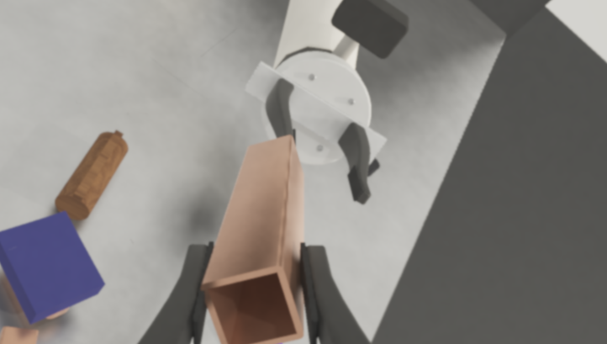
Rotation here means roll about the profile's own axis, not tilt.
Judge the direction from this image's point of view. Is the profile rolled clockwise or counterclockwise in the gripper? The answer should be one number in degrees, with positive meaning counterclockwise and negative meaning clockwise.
18
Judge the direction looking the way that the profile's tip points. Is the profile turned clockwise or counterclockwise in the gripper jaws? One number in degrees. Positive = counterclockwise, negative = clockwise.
18
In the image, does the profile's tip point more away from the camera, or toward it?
away
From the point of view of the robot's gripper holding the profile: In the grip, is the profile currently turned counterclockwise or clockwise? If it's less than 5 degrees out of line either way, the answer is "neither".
counterclockwise
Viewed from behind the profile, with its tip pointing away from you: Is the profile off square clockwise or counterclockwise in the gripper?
counterclockwise
